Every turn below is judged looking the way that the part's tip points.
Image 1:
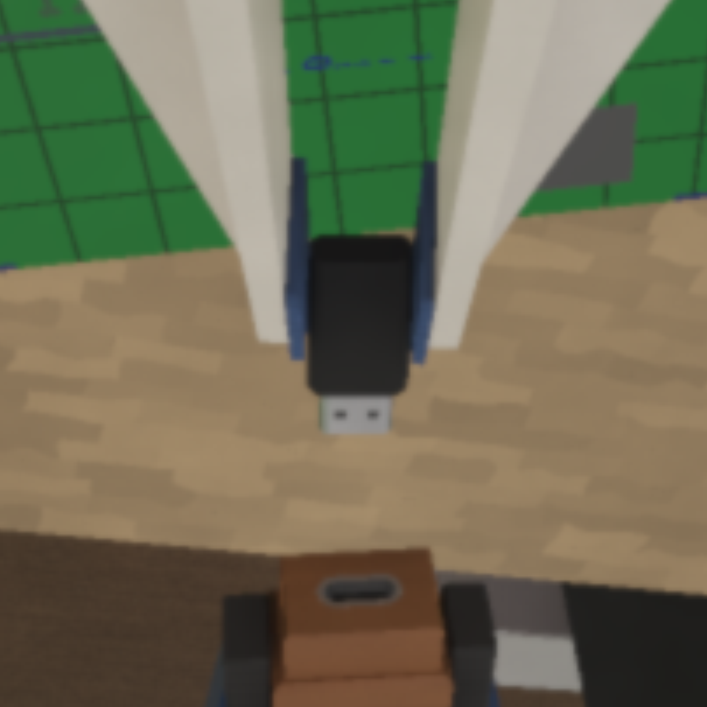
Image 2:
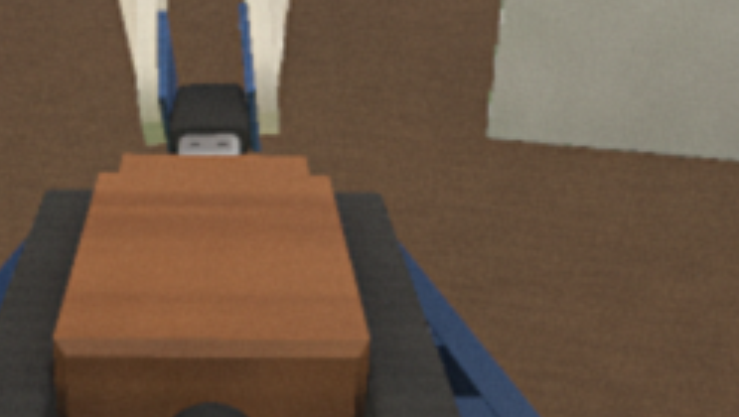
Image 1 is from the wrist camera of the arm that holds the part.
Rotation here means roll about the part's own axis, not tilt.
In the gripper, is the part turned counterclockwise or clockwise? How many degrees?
counterclockwise, 4°
